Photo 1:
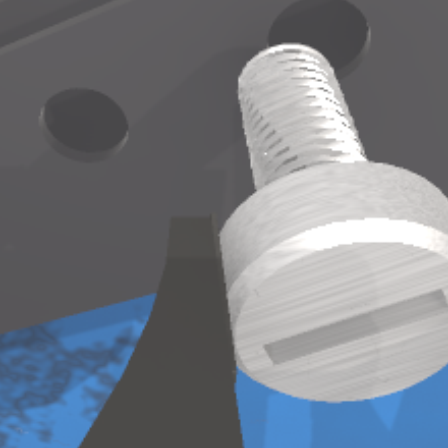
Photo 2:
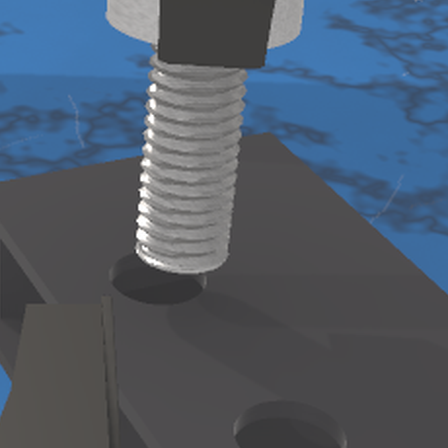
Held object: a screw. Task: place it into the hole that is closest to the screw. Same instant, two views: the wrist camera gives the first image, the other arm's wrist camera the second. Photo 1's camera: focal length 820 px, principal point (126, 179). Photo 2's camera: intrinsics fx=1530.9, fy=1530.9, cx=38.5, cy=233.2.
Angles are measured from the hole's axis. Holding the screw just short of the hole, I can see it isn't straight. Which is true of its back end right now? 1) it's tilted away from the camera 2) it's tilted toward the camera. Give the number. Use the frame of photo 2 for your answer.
1
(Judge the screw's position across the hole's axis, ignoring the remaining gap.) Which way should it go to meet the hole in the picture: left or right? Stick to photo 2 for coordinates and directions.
Left
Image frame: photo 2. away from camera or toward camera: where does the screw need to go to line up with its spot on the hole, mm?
away from camera, 5.3 mm
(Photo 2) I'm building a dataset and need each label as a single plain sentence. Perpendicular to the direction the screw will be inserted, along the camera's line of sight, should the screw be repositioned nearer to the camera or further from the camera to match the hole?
It should be repositioned further from the camera.
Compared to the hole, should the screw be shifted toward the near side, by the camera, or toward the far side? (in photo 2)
Toward the far side, 5.3 mm.
